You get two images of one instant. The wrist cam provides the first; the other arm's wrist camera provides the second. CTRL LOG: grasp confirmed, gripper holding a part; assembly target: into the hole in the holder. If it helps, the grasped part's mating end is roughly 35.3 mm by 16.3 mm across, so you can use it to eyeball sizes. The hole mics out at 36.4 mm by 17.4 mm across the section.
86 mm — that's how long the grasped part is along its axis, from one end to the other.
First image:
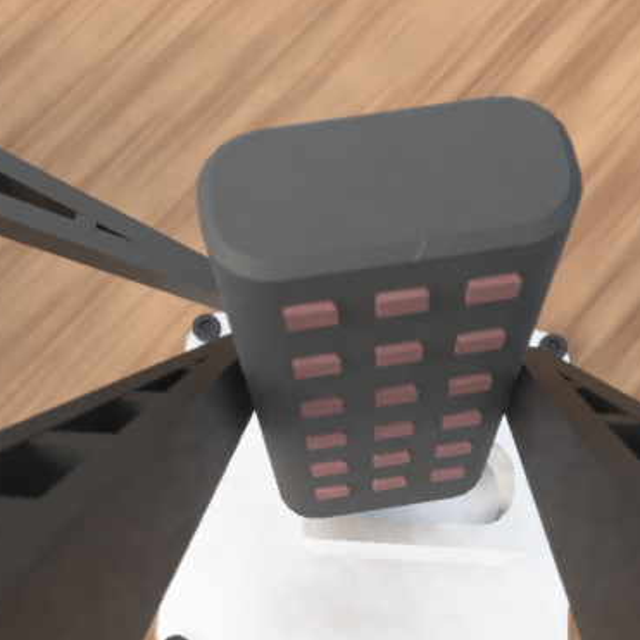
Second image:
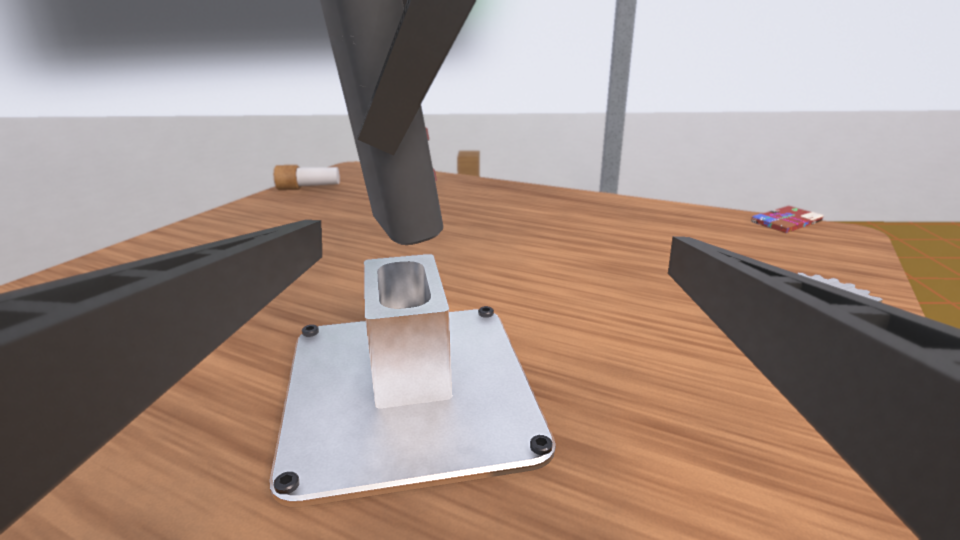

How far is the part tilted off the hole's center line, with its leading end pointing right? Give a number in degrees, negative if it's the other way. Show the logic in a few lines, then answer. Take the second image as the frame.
Leading end at x=407, y=223
50 mm back along its center line: x=371, y=58
If it were straight, that would be at x=395, y=55
The difference has a component of 23.9 px left
At about 3.66 px/mm, that's 23.9 / 3.66 = 6.5 mm
Its tail end leans asin(6.5 / 50) = 7° that way, so its leading end points right
So: 7
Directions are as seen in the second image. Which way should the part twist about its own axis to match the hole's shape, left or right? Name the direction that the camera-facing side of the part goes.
Left
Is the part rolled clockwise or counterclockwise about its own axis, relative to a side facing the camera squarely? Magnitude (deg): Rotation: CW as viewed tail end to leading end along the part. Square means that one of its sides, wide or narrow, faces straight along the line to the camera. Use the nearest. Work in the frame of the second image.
12° counterclockwise
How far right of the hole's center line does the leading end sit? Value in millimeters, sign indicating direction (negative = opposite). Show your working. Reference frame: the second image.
Leading end at x=407, y=223, hole at x=402, y=283
Gap along the axis ≈ 25.4 mm
Pushed straight in, it lands at x=412, y=294
Its miss has a component of 8.3 px right
Scale that way ≈ 2.93 px/mm
Offset = 8.3 / 2.93 = 2.8 mm
So: 2.8
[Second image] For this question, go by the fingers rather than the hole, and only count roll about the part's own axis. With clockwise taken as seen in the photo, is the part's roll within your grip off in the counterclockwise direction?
Yes
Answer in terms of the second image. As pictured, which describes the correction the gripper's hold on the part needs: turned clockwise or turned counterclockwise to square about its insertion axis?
It needs to be turned clockwise.
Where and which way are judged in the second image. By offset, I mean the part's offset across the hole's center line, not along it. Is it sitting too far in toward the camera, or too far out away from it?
Too far in toward the camera
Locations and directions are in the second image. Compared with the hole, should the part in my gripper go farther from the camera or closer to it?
It should go farther from the camera.
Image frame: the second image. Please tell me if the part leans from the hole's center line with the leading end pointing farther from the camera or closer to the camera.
Farther
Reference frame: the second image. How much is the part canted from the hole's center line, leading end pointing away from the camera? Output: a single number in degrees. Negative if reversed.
2
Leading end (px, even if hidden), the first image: x=379, y=464
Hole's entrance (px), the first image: x=422, y=477
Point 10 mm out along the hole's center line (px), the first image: x=426, y=469
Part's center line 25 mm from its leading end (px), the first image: x=381, y=413
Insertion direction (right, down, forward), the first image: [0.00, 0.23, 0.97]
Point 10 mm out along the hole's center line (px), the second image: x=400, y=257
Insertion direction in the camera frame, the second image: [0.01, 0.90, 0.43]
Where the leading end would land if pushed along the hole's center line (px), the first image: x=375, y=487
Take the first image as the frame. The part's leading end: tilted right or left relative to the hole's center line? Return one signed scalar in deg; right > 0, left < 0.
1
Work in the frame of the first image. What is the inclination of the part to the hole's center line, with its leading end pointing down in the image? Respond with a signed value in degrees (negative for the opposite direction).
8
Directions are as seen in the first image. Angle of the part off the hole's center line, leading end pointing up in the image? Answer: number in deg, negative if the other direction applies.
-8
